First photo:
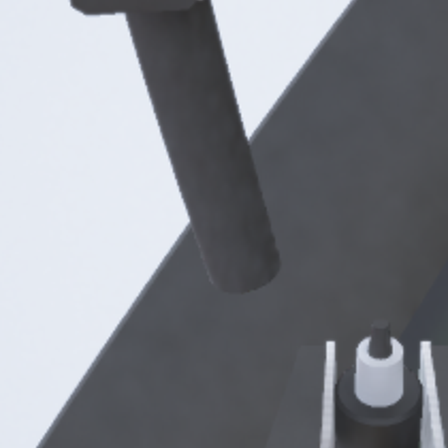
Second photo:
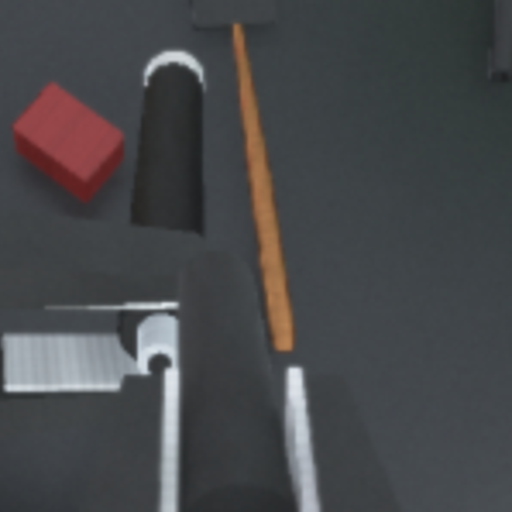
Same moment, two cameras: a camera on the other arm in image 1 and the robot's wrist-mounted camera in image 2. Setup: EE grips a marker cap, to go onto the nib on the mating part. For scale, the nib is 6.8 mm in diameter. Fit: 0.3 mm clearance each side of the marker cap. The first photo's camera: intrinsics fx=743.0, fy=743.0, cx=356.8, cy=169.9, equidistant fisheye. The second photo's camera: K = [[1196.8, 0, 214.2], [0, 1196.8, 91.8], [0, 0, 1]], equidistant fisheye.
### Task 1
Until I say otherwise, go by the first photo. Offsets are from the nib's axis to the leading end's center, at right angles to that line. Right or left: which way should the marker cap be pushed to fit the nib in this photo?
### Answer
It should be pushed to the right.
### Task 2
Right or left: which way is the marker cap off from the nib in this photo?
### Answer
It's off to the left.
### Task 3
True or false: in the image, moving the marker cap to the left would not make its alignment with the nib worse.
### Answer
False
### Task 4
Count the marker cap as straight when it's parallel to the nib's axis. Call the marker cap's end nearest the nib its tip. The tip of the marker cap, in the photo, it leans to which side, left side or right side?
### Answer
right
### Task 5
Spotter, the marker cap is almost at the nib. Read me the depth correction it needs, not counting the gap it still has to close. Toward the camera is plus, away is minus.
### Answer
+7.6 mm
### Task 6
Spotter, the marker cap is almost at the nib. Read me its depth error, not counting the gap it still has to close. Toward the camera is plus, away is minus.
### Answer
-7.6 mm
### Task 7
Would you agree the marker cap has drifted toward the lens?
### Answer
No
